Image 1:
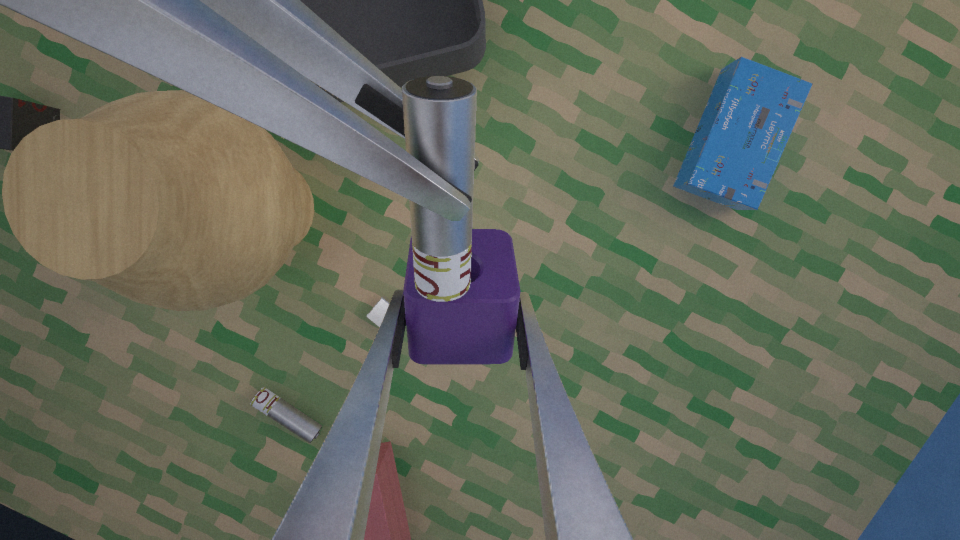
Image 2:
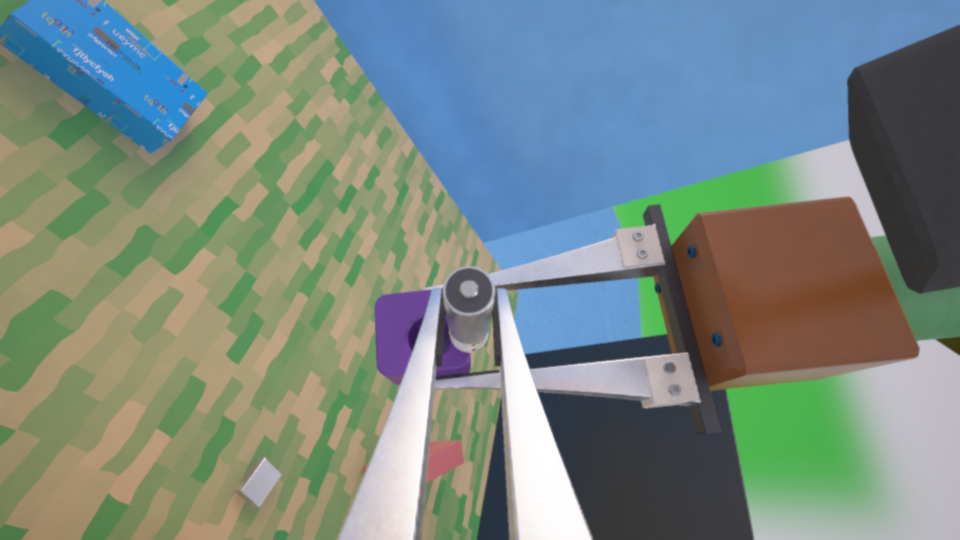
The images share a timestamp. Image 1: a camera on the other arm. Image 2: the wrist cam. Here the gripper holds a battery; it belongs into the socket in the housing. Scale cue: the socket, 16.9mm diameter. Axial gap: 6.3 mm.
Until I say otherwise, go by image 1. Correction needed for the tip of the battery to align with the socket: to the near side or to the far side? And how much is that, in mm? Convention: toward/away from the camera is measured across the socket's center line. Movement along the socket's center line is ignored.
Far side, 15.2 mm
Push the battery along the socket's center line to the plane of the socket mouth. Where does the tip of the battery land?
(442, 301)
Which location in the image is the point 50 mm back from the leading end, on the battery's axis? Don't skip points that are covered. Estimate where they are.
(439, 86)
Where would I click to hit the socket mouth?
(451, 266)
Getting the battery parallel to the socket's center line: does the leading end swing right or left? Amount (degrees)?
Left, 0.1°
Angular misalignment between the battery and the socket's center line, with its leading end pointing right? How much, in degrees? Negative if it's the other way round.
+0.1
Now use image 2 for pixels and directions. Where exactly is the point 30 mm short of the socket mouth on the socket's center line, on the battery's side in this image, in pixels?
(420, 315)
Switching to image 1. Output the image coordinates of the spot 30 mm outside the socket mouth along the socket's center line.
(451, 173)
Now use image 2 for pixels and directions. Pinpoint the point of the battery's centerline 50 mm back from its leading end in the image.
(468, 290)
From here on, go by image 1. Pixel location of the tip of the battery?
(442, 283)
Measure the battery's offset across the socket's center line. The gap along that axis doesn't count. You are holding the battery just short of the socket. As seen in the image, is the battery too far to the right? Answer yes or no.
No
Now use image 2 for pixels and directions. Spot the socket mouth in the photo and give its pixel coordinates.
(429, 336)
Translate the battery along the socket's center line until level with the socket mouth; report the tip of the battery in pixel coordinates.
(469, 337)
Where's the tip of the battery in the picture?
(469, 333)
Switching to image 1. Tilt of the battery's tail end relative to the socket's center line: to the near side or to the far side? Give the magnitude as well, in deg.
Near side, 1.0°
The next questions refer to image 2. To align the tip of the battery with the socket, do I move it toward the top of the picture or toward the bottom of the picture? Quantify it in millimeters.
Up, 0.4 mm
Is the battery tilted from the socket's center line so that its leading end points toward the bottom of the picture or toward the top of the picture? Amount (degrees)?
0.0°
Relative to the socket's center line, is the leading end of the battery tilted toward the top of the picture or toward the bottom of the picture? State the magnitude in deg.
0.0°
